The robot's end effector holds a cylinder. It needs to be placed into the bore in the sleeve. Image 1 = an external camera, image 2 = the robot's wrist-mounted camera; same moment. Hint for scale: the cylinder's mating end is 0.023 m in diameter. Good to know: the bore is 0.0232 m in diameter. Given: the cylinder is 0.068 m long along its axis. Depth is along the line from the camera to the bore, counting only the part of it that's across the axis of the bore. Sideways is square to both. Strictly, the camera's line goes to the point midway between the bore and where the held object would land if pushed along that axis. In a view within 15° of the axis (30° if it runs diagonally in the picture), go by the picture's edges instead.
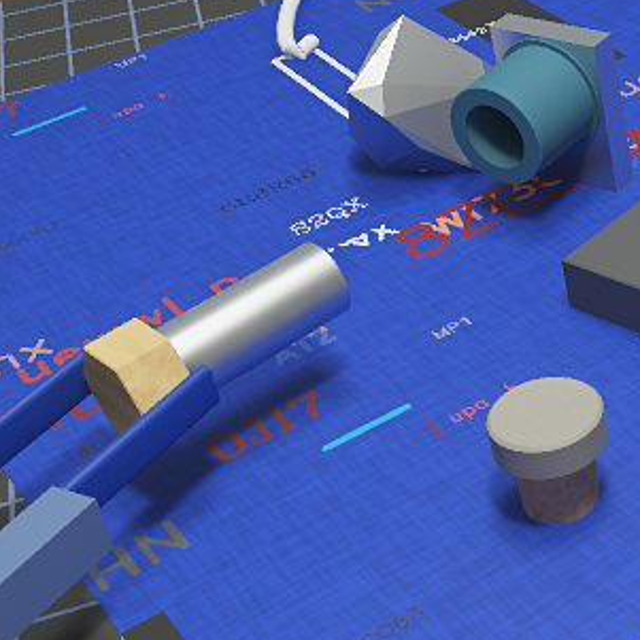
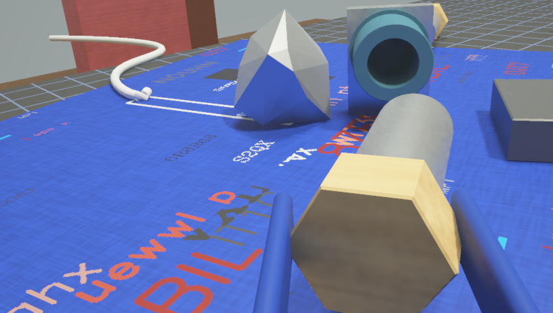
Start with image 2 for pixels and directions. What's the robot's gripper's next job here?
Swing the cylinder's rear end 13° right, pivoting on its tip. Move the cylinder 1.0 mm left and 0.9 mm up in the image. Then slide it straight in.
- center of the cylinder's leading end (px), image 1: (325, 277)
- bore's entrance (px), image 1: (494, 136)
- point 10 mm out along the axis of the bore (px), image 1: (475, 152)
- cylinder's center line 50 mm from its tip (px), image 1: (174, 366)
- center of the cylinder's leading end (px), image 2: (413, 129)
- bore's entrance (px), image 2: (392, 63)
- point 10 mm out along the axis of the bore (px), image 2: (394, 69)
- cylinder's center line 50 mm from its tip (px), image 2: (382, 211)
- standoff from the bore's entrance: 82.6 mm
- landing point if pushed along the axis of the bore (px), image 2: (395, 65)
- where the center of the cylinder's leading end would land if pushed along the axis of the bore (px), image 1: (497, 140)
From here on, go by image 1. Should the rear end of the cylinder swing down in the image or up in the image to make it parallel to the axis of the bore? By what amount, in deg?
down, 8°
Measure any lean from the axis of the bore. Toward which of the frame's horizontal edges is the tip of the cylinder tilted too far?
Toward the bottom edge
